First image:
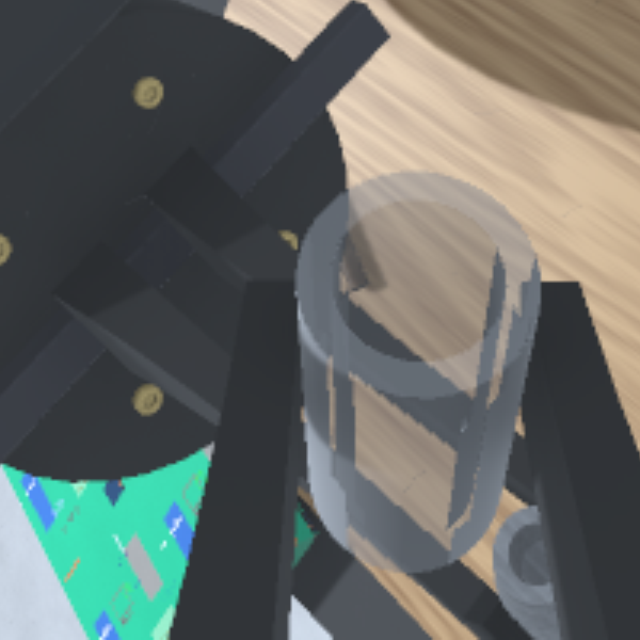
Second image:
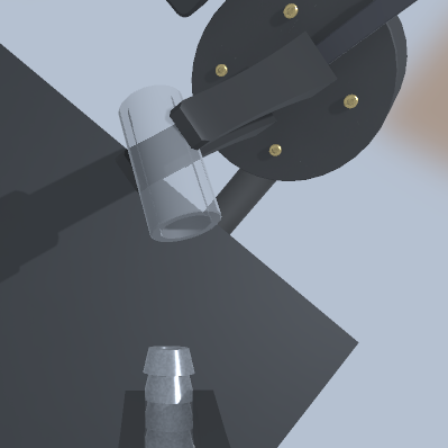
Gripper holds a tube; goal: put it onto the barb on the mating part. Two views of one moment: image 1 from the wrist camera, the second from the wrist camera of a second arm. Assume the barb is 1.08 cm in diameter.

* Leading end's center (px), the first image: (405, 469)
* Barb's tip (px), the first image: (536, 554)
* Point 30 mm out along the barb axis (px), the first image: (445, 438)
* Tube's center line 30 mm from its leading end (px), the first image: (417, 287)
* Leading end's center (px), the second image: (186, 227)
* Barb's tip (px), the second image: (168, 347)
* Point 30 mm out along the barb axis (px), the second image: (169, 207)
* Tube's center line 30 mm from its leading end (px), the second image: (152, 112)
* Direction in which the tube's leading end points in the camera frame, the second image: [0.24, 0.90, -0.36]
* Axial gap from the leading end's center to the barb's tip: 25.1 mm
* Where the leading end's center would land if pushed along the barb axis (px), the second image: (186, 349)
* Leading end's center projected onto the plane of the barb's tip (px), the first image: (486, 561)

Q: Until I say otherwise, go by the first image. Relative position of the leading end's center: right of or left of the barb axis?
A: Left

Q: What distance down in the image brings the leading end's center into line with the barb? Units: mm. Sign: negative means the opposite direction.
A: -0.1

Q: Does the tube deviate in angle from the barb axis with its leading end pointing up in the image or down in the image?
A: Down

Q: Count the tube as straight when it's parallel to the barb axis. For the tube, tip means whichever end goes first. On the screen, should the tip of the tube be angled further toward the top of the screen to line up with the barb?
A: Yes

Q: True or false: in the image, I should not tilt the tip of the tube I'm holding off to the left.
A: True
